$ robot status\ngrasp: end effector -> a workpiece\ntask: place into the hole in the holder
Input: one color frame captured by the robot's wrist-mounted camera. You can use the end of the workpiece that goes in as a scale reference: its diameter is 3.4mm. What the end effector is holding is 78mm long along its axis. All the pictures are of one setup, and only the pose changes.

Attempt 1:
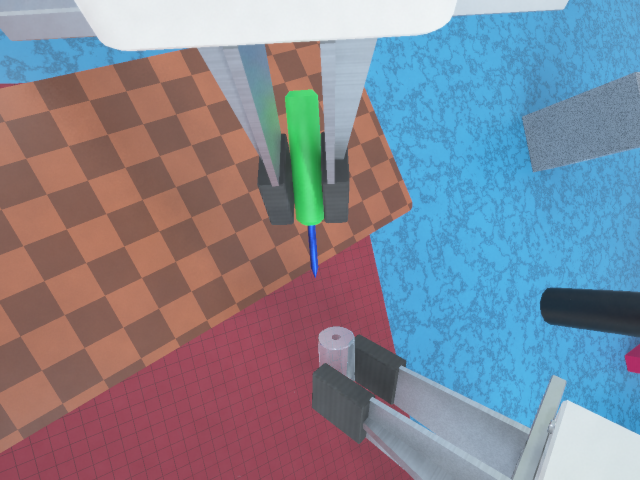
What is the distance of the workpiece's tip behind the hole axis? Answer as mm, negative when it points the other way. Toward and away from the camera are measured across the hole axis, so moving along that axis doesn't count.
5

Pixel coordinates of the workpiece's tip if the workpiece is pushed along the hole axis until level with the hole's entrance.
[318, 330]

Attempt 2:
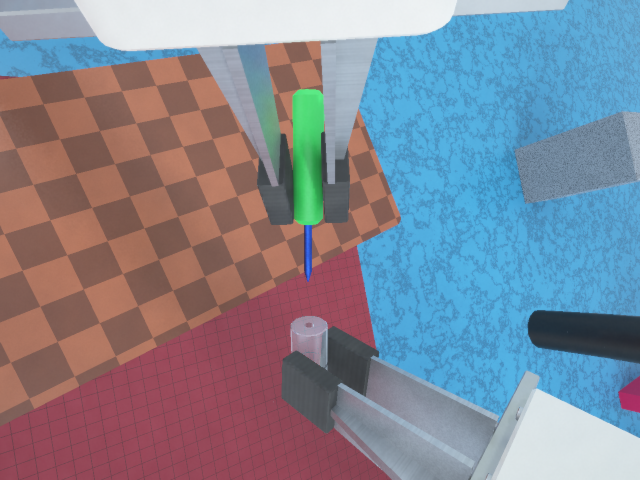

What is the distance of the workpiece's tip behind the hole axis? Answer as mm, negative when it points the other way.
-2

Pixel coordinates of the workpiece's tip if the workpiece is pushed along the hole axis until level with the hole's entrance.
[308, 326]

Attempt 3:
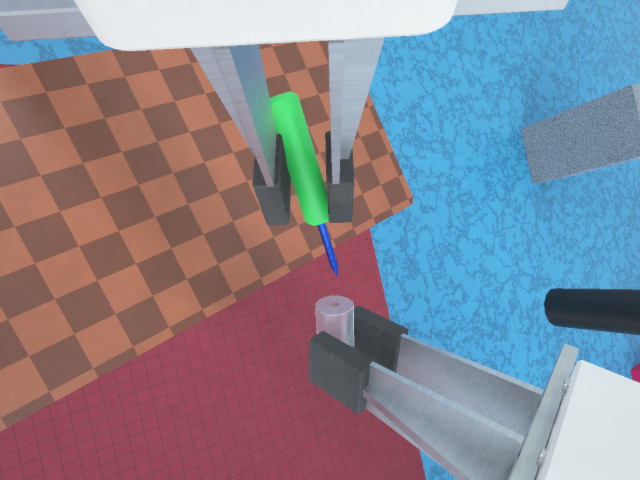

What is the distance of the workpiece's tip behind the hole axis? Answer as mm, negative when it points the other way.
4

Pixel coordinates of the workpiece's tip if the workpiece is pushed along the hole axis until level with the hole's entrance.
[338, 299]

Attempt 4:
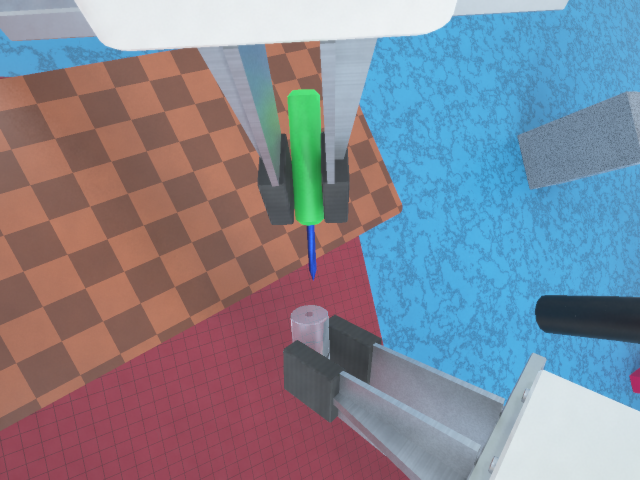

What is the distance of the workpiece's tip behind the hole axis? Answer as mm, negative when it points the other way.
1

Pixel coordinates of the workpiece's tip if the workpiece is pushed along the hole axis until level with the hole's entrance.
[315, 312]

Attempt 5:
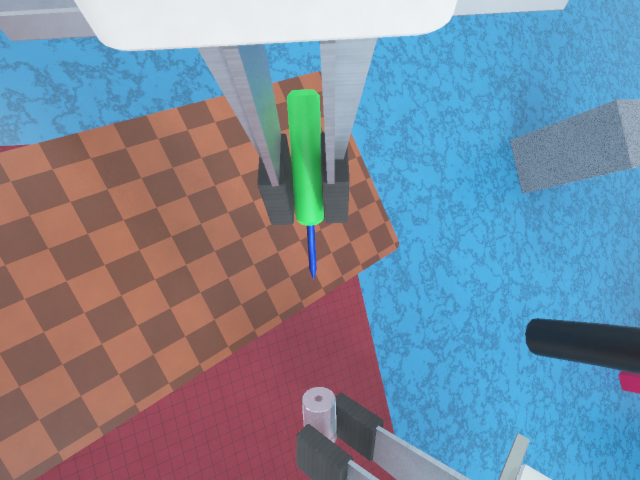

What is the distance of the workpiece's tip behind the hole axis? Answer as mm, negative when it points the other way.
2

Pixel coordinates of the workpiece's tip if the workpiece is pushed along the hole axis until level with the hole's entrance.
[320, 396]

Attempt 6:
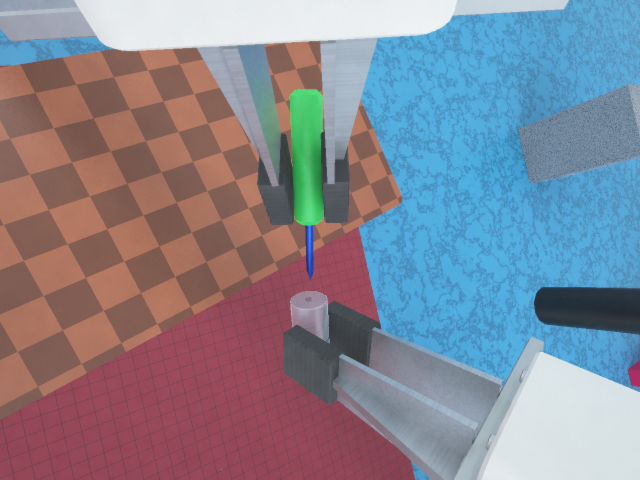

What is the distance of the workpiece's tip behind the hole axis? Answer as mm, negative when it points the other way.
-1

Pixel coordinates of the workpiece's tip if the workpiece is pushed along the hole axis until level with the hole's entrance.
[311, 300]

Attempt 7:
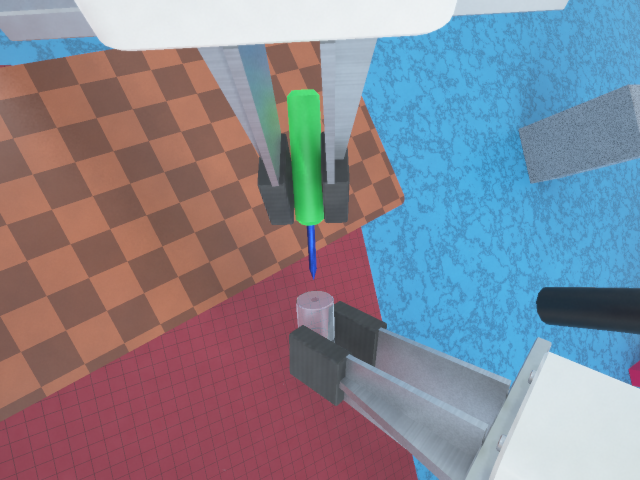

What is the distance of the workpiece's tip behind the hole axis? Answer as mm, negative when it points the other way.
0

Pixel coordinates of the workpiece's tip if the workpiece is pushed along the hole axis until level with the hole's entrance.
[314, 299]
